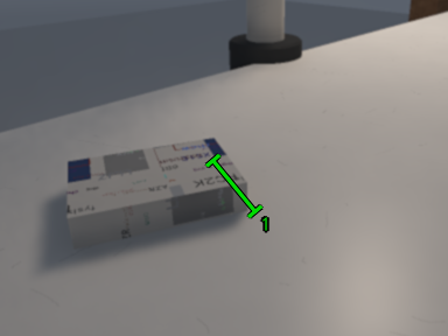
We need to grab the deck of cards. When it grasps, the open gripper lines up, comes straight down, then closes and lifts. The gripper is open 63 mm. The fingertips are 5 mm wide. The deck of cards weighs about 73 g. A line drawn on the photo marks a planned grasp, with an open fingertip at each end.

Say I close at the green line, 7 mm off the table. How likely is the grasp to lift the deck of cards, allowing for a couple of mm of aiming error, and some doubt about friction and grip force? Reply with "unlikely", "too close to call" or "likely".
unlikely
